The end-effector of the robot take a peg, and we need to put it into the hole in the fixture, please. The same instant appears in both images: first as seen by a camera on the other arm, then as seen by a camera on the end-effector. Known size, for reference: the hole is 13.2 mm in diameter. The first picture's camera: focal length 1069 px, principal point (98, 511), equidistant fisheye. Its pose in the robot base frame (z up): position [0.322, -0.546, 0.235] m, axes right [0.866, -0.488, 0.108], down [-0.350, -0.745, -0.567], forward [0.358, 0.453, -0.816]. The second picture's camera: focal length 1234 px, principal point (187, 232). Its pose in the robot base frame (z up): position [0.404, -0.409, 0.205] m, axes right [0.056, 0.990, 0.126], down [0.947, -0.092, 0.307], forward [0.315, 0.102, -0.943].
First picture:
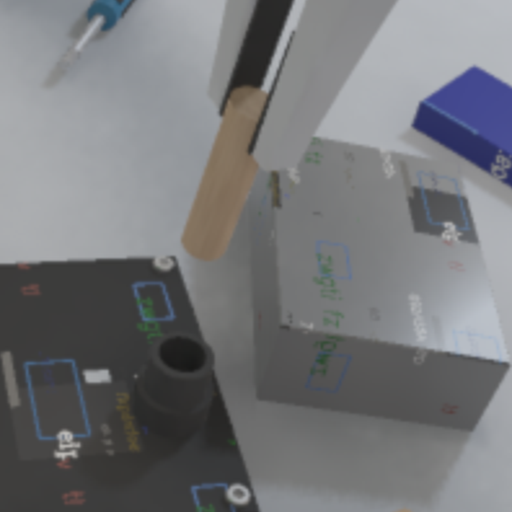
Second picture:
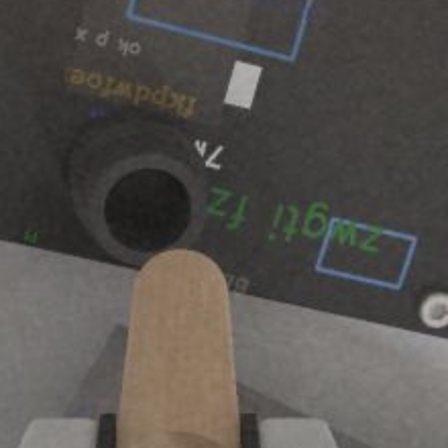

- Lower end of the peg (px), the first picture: (203, 243)
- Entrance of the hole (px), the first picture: (182, 354)
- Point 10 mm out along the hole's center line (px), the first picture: (189, 328)
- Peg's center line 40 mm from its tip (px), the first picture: (248, 121)
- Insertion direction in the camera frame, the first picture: [-0.11, 0.57, 0.82]
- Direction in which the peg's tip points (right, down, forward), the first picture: [-0.17, 0.47, 0.87]
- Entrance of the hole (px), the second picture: (148, 210)
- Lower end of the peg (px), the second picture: (180, 293)
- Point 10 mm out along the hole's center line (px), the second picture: (154, 230)
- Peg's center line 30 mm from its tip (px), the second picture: (178, 408)
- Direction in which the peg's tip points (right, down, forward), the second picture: [0.00, -0.32, 0.95]
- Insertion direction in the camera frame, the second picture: [-0.13, -0.31, 0.94]
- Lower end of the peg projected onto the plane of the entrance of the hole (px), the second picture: (147, 198)
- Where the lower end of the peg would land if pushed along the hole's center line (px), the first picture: (176, 356)

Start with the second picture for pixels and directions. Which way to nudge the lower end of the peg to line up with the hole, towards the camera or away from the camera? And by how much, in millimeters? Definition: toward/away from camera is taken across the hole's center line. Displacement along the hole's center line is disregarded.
Away, 1.9 mm

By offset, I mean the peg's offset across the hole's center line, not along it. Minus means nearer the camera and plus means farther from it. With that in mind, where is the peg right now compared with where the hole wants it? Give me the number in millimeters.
-1.9 mm

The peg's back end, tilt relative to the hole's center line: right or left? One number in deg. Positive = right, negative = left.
-7

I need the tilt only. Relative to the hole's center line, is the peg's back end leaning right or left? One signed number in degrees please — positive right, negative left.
-7
